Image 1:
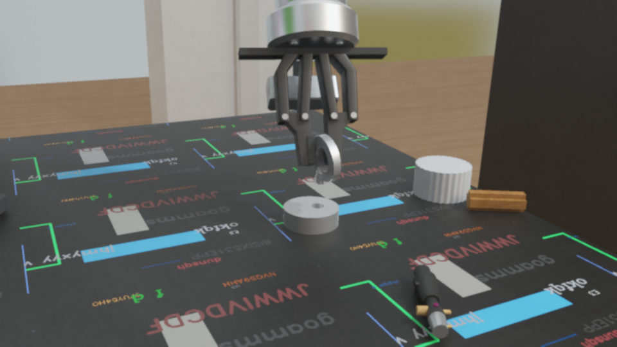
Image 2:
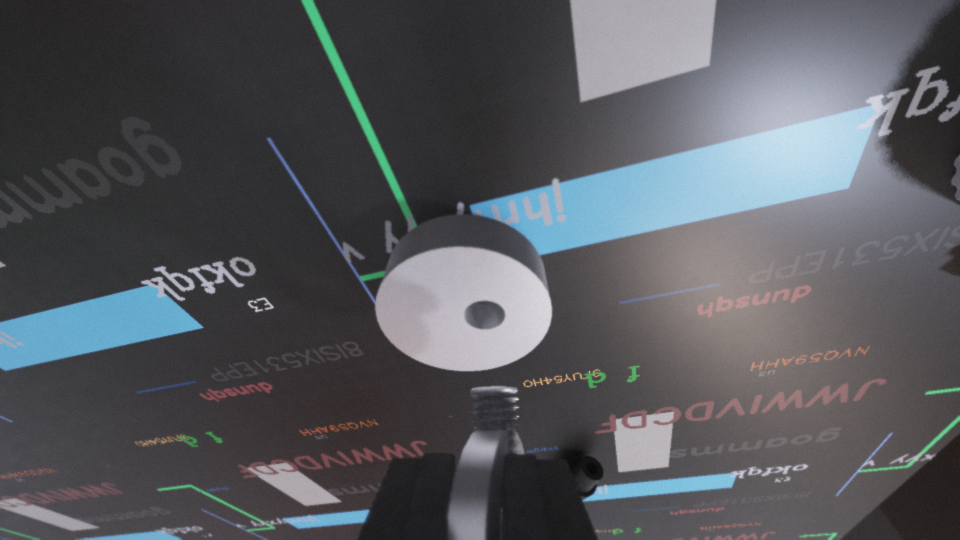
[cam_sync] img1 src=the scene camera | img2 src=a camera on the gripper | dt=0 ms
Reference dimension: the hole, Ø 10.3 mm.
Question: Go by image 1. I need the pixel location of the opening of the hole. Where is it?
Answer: (317, 205)
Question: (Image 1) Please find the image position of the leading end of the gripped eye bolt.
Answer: (320, 180)
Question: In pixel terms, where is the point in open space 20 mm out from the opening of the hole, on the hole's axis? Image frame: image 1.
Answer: (318, 182)
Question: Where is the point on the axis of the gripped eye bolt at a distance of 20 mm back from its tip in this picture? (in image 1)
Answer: (324, 163)
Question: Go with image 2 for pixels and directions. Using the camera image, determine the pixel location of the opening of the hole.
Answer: (484, 315)
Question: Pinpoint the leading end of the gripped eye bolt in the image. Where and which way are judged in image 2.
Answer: (494, 388)
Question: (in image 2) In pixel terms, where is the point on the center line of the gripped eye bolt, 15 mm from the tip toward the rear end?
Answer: (496, 471)
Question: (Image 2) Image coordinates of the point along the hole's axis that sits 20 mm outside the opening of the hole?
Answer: (484, 385)
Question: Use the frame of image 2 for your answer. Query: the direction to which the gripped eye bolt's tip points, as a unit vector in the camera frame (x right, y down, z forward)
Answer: [-0.02, -0.92, 0.38]
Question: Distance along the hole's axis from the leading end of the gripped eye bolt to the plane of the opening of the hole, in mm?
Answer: 21 mm
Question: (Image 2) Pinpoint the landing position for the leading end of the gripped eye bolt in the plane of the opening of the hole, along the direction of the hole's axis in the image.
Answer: (492, 315)
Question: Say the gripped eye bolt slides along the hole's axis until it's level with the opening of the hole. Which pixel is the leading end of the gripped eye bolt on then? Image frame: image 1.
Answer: (319, 205)
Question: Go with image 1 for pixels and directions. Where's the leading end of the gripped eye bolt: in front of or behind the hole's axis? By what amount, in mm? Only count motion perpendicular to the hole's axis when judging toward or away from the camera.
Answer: 1 mm behind
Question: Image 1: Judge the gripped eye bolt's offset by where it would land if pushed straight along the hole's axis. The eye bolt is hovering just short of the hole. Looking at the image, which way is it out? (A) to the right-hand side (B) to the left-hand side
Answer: A
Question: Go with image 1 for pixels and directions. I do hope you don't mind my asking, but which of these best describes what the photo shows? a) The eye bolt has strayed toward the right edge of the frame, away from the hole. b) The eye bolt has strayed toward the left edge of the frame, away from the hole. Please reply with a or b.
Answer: a
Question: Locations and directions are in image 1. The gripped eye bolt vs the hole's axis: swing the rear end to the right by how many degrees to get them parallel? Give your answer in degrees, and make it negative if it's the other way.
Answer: -7
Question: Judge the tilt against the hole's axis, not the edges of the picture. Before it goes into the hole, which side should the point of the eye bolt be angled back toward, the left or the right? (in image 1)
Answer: It should be angled back toward the right.
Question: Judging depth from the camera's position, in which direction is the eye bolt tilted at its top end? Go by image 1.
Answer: Toward the camera's position
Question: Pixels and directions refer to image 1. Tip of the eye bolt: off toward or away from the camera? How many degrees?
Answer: Away, 27°
